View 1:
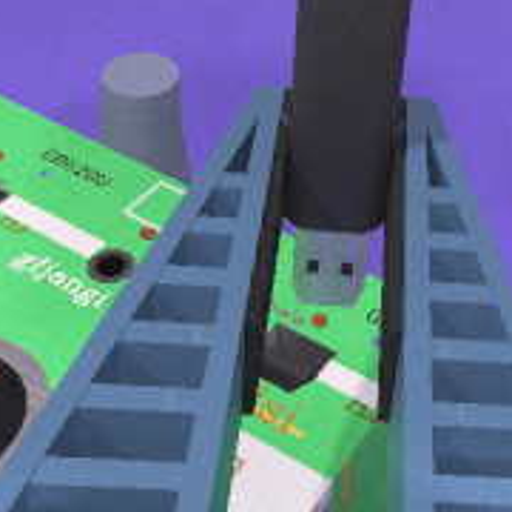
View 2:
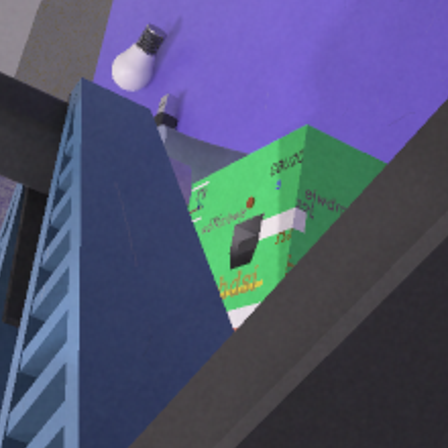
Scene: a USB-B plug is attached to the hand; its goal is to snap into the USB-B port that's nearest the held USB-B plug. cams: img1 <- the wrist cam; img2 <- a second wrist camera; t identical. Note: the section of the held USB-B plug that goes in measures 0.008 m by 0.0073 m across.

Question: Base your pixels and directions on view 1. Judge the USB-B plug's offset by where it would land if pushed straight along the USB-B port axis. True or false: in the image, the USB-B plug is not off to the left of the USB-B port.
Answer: True

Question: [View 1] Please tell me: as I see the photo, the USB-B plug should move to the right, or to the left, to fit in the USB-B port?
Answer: To the left

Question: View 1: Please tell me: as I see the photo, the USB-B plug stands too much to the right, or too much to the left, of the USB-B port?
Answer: Too much to the right

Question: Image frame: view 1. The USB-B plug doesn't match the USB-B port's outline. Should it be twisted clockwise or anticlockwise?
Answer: clockwise

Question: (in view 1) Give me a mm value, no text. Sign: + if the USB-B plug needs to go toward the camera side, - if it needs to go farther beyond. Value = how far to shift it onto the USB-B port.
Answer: -2.3

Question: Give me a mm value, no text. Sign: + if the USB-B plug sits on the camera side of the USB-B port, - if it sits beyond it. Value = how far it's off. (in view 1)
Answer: 2.3

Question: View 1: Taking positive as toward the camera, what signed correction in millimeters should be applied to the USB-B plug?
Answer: -2.3 mm
